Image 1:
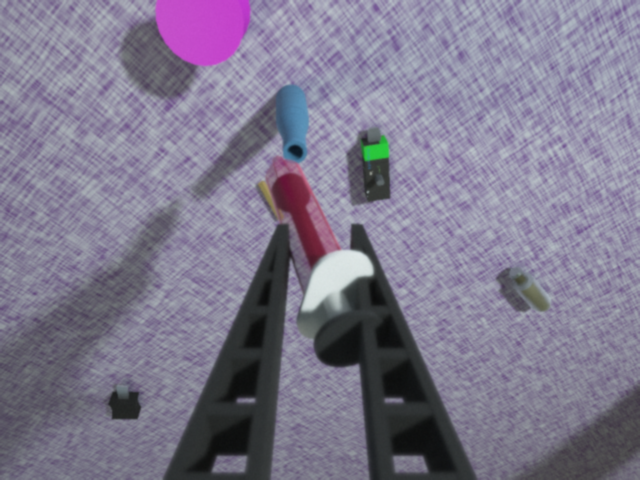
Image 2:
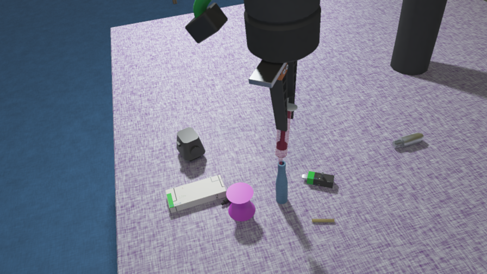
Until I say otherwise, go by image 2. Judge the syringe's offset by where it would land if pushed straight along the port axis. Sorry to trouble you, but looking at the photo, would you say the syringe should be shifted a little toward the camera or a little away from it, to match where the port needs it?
away

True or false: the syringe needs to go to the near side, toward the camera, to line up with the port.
False

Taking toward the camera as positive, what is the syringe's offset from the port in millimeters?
7.4 mm

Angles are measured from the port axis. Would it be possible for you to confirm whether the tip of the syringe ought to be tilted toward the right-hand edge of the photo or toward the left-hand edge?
It ought to be tilted toward the right-hand edge.

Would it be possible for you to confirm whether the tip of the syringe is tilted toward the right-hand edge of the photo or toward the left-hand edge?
It is tilted toward the left-hand edge.

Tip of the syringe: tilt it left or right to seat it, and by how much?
Right by 4°

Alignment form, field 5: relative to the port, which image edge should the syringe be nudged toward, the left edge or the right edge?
Right edge

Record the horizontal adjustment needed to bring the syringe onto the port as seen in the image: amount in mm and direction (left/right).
2.0 mm right

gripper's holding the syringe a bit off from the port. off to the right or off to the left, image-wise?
to the left

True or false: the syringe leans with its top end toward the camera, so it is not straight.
False
